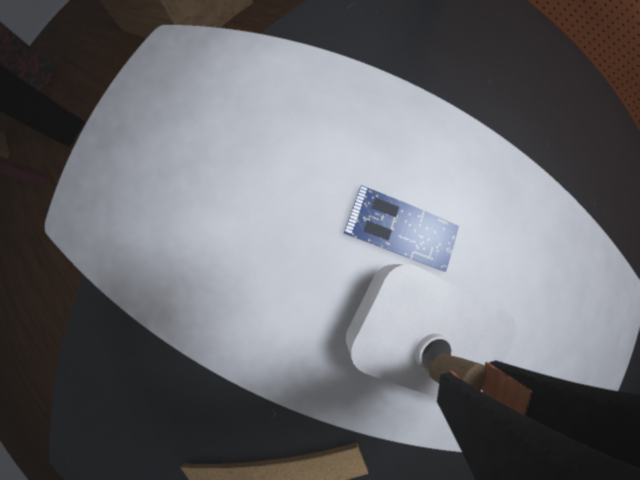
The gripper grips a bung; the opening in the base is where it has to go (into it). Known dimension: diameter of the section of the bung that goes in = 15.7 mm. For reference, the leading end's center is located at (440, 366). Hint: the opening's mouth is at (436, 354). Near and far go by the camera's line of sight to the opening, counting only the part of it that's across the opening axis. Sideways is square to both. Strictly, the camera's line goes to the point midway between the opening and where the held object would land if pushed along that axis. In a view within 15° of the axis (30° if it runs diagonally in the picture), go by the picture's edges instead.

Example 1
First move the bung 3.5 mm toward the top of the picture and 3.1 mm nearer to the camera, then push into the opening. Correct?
No. Tilt the bung's tail end 9.5° toward the bottom of the picture and 10.9° nearer to the camera, pivoting on its leading end. Then make that move, and slide it straight in.
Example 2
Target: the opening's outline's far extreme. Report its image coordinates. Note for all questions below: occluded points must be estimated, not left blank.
(446, 362)
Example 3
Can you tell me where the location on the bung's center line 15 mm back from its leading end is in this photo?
(461, 377)
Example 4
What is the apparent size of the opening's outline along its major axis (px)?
34 px
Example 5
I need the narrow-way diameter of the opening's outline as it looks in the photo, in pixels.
26 px
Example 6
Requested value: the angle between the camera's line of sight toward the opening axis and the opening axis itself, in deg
33.3°
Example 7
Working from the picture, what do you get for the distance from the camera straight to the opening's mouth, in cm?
13.4 cm
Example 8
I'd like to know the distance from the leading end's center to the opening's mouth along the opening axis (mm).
4.8 mm
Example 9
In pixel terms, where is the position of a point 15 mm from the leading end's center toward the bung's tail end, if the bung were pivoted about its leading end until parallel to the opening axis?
(454, 379)
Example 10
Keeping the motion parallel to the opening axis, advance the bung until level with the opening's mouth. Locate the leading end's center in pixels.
(436, 363)
